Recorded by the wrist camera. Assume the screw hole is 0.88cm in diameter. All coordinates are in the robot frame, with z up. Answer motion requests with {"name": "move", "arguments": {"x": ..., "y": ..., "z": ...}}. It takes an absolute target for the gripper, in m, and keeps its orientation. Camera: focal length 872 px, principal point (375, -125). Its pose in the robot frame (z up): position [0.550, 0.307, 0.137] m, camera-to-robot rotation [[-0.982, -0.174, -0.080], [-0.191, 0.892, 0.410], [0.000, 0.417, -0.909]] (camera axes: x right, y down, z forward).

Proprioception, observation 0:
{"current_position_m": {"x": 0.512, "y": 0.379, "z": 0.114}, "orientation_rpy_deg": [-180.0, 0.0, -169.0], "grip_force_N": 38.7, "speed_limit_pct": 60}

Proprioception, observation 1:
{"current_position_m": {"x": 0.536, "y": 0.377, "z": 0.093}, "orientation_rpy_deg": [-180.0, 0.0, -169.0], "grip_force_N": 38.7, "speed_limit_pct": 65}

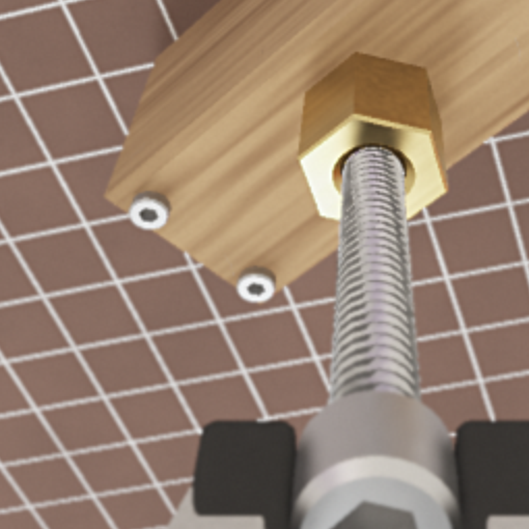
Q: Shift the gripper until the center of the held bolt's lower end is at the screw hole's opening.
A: {"name": "move", "arguments": {"x": 0.536, "y": 0.378, "z": 0.092}}
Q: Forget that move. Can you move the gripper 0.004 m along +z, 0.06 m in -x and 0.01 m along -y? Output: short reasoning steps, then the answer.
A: Now at {"x": 0.536, "y": 0.377, "z": 0.093}
Move by {"x": -0.060, "y": -0.010, "z": 0.004}
x: 0.536 - 0.060 = 0.476
y: 0.377 - 0.010 = 0.367
z: 0.093 + 0.004 = 0.097
Answer: {"name": "move", "arguments": {"x": 0.476, "y": 0.367, "z": 0.097}}
